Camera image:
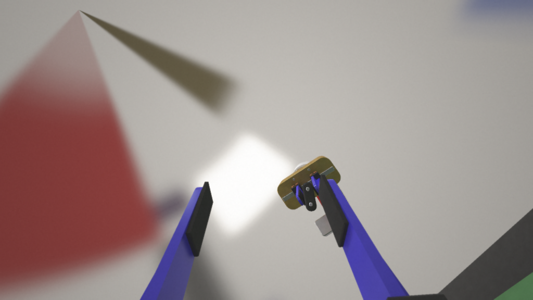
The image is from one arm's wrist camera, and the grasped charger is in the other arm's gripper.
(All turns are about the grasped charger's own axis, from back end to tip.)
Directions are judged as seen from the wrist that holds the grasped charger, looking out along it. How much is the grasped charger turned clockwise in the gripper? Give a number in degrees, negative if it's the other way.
-22

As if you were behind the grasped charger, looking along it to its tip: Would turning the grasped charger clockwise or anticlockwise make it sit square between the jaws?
Clockwise

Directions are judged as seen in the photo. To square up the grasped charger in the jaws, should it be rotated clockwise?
No

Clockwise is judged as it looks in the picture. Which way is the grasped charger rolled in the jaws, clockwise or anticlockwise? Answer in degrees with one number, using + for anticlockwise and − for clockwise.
-22

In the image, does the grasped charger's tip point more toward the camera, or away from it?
Toward
